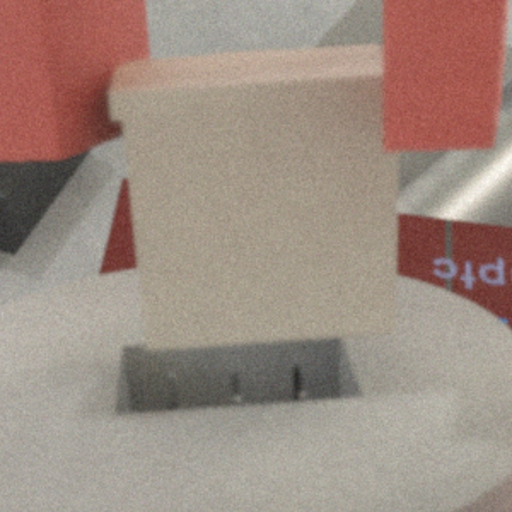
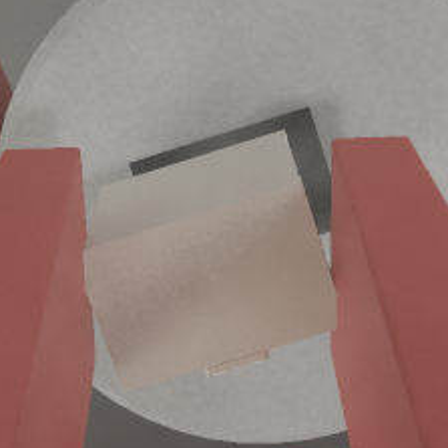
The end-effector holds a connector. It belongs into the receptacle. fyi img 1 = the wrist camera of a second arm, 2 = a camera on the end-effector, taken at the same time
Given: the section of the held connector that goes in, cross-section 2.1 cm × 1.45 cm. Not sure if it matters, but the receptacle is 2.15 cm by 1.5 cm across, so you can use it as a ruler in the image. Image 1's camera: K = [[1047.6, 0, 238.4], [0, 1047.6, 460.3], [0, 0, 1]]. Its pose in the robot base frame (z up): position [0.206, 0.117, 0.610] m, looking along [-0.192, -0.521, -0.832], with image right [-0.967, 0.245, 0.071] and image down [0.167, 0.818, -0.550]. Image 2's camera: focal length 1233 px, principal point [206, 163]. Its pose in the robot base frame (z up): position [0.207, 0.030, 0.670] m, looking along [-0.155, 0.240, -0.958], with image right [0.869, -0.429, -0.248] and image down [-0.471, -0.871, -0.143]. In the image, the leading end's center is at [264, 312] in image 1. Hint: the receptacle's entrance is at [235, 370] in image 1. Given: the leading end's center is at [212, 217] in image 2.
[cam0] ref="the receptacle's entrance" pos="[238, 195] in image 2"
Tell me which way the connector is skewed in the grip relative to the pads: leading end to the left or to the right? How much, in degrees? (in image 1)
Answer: Left, 1°

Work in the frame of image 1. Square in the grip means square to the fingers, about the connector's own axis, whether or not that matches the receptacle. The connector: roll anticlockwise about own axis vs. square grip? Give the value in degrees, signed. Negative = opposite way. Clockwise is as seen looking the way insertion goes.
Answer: 16

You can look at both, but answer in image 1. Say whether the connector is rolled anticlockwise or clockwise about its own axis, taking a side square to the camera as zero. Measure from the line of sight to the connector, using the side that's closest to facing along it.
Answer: Anticlockwise

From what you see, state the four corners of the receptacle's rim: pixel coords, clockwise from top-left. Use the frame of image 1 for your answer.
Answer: [122, 346], [339, 331], [362, 397], [115, 414]

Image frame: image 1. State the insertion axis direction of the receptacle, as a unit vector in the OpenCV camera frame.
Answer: [0.05, 0.87, 0.49]

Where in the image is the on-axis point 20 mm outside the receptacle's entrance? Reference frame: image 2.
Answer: [239, 256]

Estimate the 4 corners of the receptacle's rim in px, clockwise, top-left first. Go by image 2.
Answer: [128, 163], [309, 106], [347, 227], [170, 280]

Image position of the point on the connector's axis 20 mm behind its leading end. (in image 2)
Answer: [210, 285]

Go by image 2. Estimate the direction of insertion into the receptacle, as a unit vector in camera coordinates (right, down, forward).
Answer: [0.02, -0.28, 0.96]

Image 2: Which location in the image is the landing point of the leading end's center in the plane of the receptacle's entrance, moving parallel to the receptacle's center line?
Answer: [213, 202]

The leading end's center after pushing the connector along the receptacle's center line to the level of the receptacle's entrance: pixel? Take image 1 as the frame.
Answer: [267, 368]
